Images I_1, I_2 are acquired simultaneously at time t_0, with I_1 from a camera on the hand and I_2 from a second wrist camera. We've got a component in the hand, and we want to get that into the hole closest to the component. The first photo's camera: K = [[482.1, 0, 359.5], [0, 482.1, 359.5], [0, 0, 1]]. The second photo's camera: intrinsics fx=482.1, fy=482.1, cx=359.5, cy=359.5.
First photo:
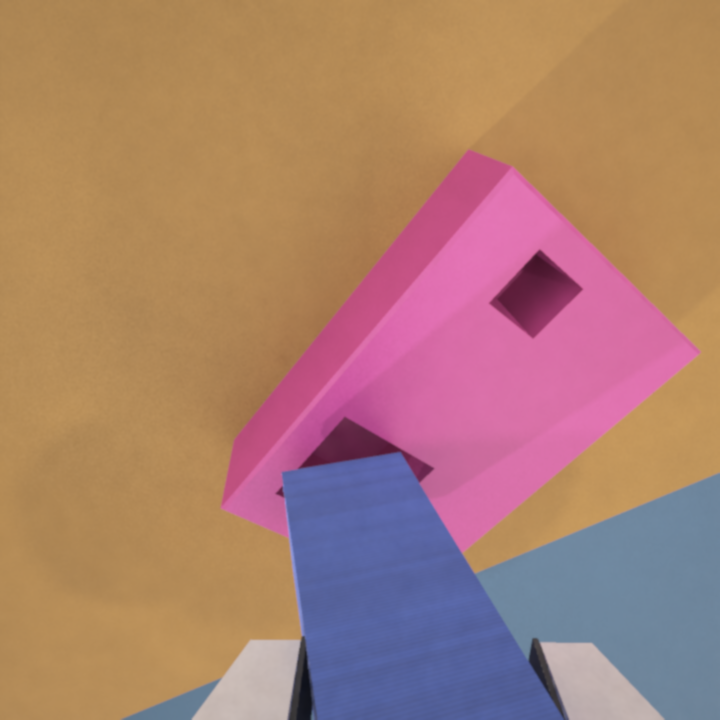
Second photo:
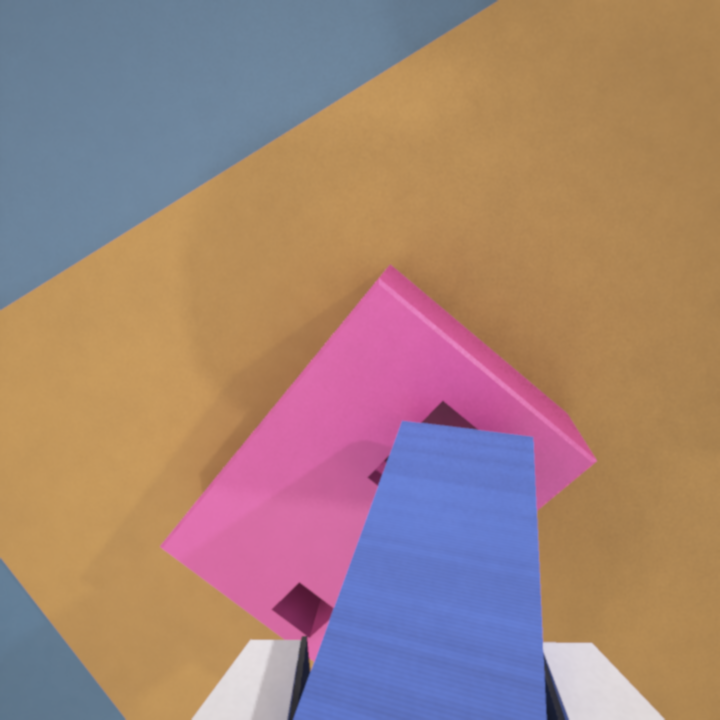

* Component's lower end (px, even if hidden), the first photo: [344, 508]
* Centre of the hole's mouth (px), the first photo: [355, 481]
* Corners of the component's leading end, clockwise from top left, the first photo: [287, 472], [393, 455], [395, 541], [297, 561]
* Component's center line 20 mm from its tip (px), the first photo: [366, 574]
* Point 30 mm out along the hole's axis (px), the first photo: [371, 603]
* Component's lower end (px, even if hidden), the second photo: [462, 474]
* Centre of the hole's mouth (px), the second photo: [447, 476]
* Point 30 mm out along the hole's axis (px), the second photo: [451, 571]
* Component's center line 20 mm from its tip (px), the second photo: [451, 548]
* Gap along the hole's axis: 4.8 mm
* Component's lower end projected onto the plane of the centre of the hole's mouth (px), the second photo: [461, 463]
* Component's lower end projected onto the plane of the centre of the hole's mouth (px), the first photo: [343, 493]
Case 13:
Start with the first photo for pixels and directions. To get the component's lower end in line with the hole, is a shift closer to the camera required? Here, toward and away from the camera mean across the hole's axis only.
Yes
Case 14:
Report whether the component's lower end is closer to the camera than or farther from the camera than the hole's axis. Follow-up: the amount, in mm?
3.3 mm farther
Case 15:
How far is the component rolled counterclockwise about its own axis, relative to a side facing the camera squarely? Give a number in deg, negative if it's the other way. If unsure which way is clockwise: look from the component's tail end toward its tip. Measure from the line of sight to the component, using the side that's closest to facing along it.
-12
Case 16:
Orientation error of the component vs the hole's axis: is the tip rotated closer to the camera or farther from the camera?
Farther
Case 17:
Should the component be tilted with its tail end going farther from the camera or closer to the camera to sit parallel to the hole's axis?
Farther
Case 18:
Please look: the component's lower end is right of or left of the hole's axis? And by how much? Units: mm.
3.1 mm left
